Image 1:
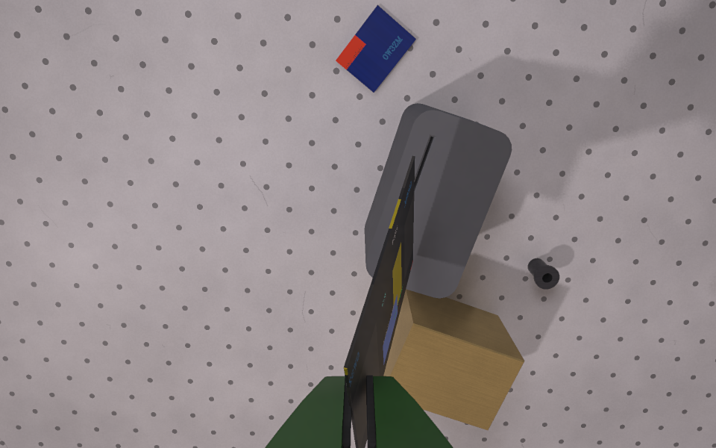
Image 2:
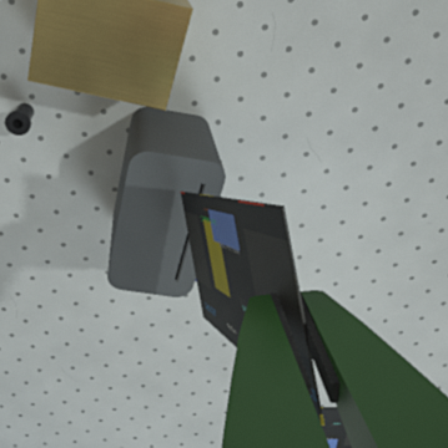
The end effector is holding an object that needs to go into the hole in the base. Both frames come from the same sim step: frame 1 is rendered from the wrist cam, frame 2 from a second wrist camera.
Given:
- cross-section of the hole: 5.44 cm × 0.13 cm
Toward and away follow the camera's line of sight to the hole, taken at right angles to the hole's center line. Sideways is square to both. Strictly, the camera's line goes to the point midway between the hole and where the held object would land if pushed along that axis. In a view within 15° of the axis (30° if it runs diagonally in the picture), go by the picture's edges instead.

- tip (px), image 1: (412, 213)
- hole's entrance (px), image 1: (410, 199)
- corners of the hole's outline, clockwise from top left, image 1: (430, 138), (433, 139), (391, 256), (388, 255)
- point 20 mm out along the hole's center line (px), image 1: (415, 212)
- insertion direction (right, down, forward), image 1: [0.00, -0.28, 0.96]
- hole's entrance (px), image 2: (188, 235)
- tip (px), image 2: (192, 254)
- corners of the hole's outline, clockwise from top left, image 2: (200, 186), (203, 187), (177, 279), (174, 279)
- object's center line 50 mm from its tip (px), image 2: (241, 281)
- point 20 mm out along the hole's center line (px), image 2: (192, 264)
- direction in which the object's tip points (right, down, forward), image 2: [-0.21, 0.05, 0.98]
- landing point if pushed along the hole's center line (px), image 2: (189, 232)
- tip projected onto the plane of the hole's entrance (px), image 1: (409, 203)
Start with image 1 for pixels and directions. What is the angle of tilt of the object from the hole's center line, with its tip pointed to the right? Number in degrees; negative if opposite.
24
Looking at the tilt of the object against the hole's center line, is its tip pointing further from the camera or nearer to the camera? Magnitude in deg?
nearer, 19°
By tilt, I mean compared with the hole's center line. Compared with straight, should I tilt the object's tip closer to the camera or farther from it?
Farther from the camera.
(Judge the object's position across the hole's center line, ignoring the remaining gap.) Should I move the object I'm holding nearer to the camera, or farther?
I should move it nearer.
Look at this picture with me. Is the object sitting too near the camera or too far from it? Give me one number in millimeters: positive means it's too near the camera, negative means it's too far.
-1.4 mm
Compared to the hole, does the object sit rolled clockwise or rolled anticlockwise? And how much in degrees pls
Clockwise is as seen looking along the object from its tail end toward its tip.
anticlockwise, 18°
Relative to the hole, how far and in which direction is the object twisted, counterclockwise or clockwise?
It's twisted 18° counterclockwise.
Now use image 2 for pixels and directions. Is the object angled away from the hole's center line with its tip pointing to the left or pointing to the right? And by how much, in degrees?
left, 16°
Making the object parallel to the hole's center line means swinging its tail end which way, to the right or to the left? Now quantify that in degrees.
left, 16°
